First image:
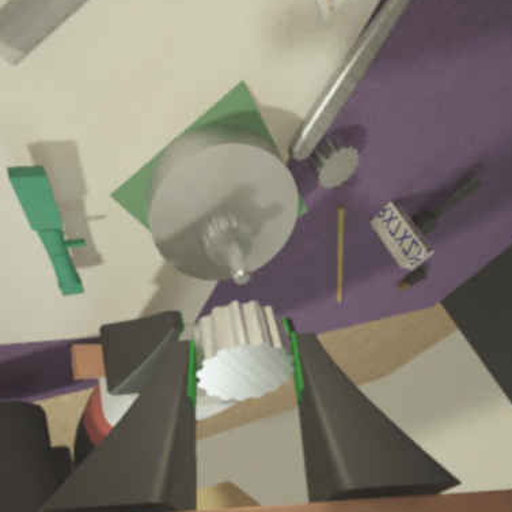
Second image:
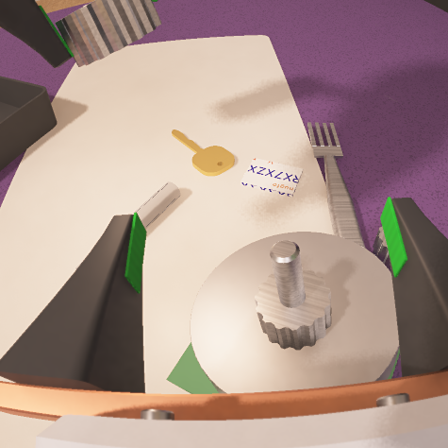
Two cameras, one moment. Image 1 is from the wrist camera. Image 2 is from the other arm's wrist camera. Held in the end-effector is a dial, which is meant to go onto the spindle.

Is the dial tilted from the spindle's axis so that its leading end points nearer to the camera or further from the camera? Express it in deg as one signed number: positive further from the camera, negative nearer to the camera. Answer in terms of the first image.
6
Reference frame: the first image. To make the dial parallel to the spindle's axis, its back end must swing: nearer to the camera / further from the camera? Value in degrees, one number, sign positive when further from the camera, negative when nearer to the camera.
6
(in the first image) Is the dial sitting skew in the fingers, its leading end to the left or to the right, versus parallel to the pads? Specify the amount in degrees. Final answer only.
Left, 6°
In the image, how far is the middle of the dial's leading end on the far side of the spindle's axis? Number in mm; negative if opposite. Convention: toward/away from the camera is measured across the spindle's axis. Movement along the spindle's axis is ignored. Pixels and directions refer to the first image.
-43.8
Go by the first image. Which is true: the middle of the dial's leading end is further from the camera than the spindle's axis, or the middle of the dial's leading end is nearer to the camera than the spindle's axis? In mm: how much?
Nearer, 43.8 mm
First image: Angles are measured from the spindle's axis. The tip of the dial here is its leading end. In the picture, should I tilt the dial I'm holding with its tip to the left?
Yes
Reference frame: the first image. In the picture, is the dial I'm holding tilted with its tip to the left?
No
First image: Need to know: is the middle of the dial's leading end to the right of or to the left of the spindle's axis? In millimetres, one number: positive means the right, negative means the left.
-8.1
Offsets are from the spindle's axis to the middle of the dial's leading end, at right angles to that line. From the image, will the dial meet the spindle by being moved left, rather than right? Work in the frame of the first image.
No
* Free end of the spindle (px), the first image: (242, 278)
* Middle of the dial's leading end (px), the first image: (239, 334)
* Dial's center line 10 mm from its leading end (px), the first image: (244, 362)
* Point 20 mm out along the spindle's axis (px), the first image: (254, 308)
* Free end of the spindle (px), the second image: (284, 249)
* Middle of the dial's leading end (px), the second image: (119, 42)
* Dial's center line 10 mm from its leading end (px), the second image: (104, 11)
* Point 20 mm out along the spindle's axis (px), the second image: (275, 196)
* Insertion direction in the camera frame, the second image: [0.14, 0.72, 0.68]
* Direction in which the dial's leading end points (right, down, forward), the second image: [0.29, 0.69, 0.66]
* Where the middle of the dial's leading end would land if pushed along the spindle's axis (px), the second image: (177, 207)
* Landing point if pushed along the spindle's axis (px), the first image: (197, 210)
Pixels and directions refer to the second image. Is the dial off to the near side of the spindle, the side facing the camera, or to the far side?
far
